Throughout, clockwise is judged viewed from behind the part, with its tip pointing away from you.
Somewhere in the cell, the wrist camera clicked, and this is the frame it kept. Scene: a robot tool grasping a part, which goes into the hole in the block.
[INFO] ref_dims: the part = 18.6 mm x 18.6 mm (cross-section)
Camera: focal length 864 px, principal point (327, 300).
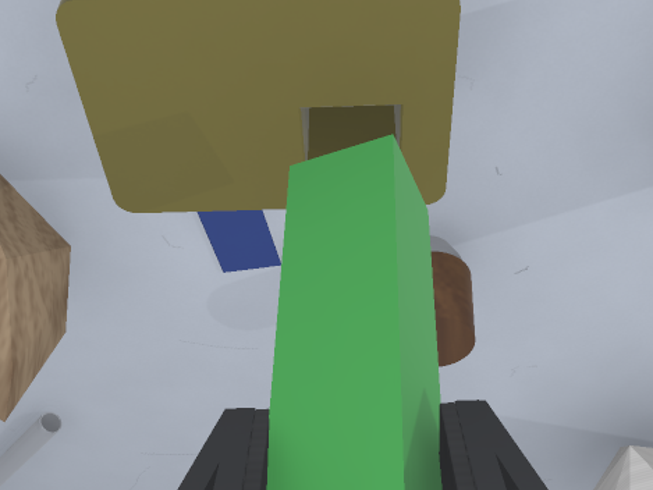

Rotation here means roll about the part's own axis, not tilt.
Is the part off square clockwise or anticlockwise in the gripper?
anticlockwise

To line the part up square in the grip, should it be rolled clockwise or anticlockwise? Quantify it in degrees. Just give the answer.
clockwise, 20.4°
